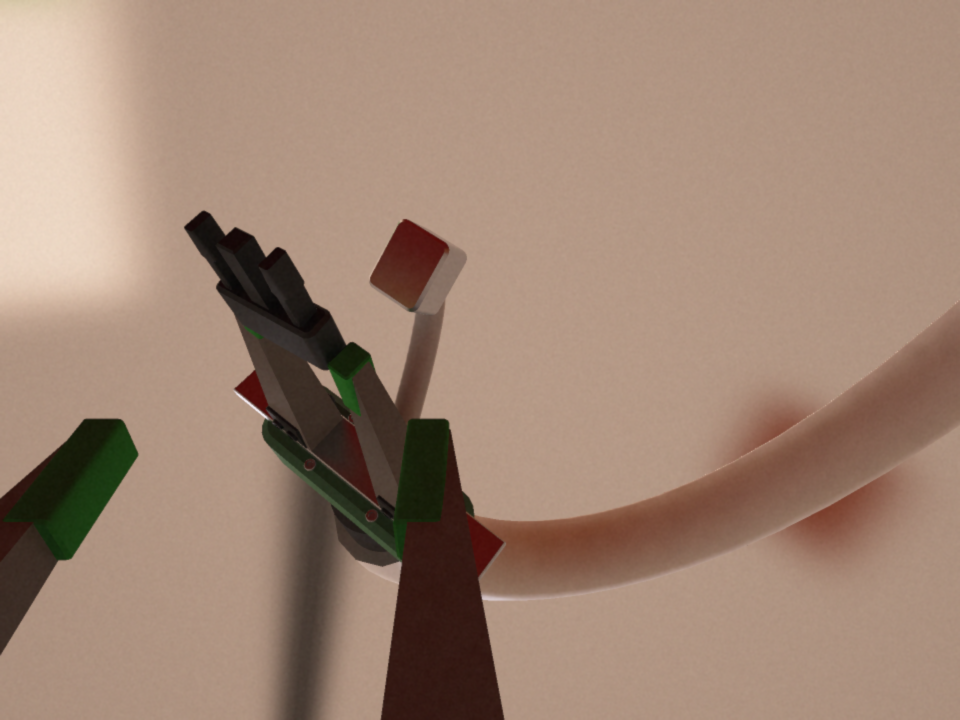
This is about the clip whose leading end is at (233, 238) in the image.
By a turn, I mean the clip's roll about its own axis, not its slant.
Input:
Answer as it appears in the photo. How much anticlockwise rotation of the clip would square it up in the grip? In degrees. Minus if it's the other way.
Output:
-5

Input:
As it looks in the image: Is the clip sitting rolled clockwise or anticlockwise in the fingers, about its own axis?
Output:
anticlockwise

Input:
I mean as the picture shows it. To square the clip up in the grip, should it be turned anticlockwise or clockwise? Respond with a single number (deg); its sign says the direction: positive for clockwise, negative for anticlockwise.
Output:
5
